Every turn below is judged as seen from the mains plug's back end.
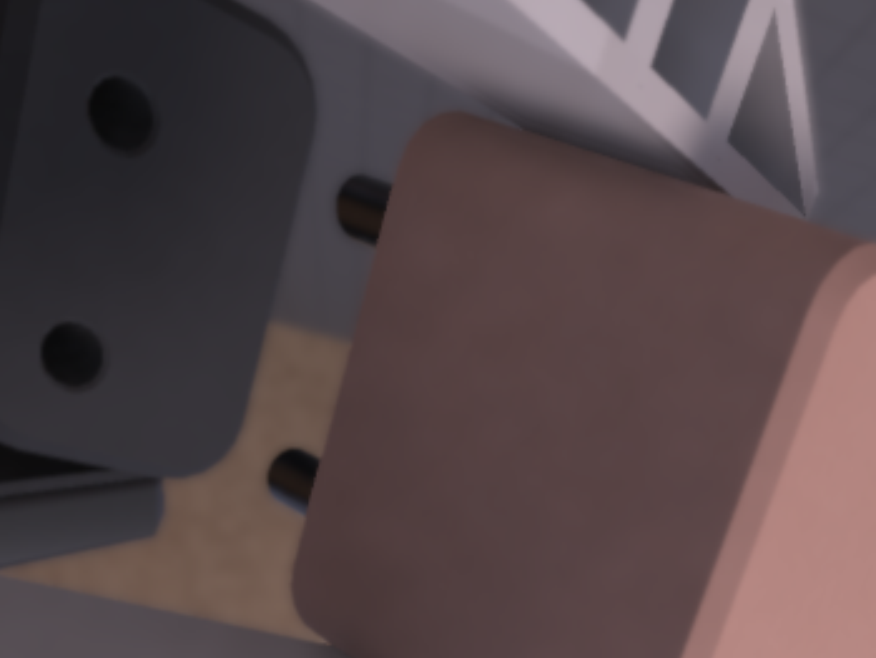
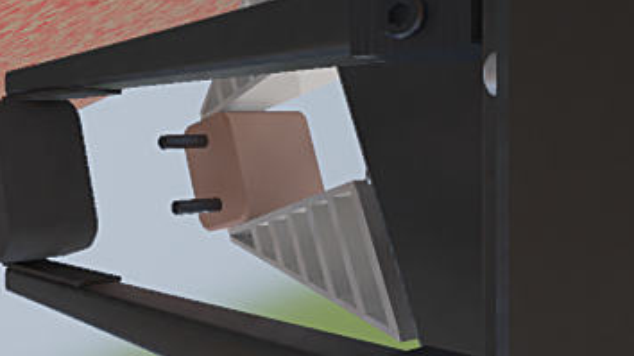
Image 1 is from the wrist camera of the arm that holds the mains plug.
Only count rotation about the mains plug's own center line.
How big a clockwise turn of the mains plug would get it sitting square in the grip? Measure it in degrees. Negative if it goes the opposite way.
2
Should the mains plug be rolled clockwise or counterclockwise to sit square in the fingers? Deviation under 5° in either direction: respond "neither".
neither
